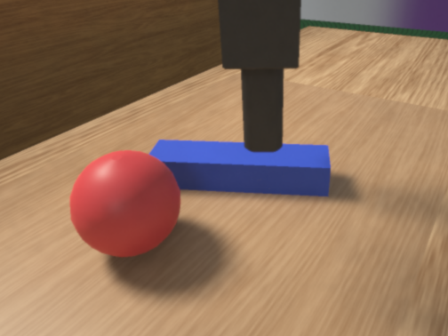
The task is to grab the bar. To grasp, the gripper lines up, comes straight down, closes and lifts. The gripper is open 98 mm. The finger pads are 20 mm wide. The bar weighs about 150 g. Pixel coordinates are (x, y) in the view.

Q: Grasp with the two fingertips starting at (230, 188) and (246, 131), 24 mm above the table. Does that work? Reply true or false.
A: true
